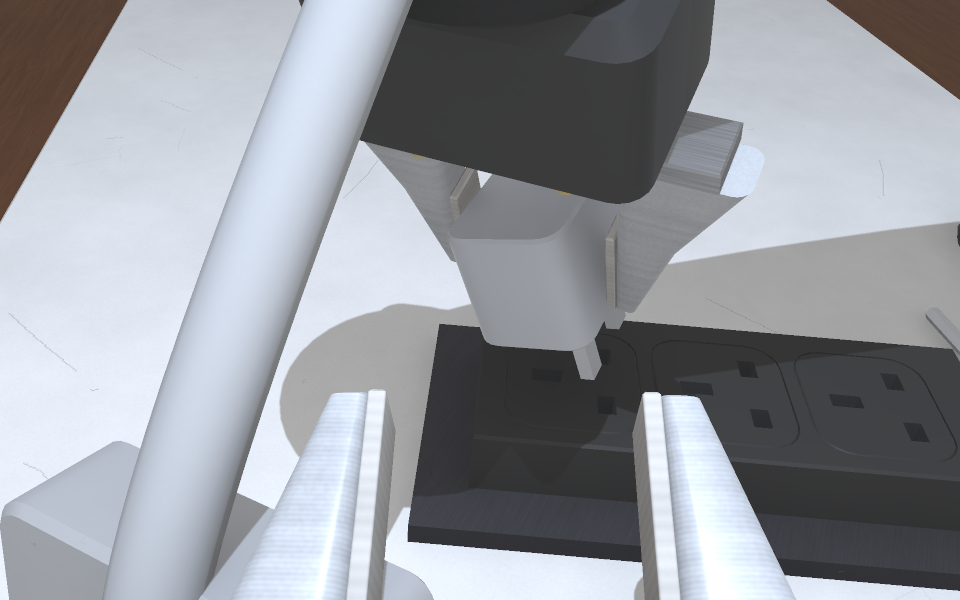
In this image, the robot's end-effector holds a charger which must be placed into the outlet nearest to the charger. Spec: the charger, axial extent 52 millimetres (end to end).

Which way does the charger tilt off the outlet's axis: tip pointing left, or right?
Right
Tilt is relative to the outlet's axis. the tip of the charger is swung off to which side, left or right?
right
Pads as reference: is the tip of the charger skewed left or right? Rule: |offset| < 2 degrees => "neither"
Right
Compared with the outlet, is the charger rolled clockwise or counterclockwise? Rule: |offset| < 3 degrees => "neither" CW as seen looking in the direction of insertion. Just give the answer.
Clockwise
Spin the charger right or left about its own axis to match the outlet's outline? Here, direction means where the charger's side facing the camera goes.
Right
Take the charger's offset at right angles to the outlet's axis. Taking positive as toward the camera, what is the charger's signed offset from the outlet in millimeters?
-2.2 mm
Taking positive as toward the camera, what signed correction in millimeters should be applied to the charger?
+2.2 mm
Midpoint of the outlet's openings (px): (572, 377)
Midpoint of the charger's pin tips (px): (574, 345)
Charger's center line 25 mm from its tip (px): (553, 276)
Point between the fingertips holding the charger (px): (546, 270)
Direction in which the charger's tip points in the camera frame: [0.28, 0.79, 0.55]
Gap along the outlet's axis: 10.2 mm
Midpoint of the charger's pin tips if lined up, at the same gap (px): (577, 350)
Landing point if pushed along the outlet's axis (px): (569, 372)
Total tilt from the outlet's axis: 20 degrees
